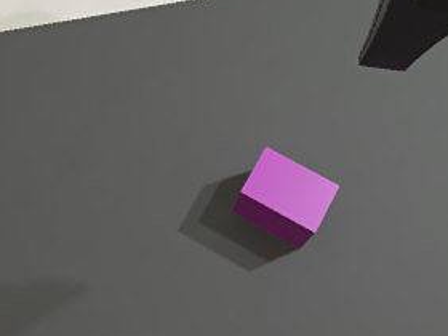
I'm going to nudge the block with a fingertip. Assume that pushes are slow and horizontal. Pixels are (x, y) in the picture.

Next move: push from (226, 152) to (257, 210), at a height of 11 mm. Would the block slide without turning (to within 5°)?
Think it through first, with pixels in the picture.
In the picture, it goes mostly down.
The center of mass is at (283, 198). Projected to the push's height, it's at (280, 203).
The push's line passes left of the center of mass.
Pushing down, left of the center of mass, turns it counterclockwise.
Answer: No
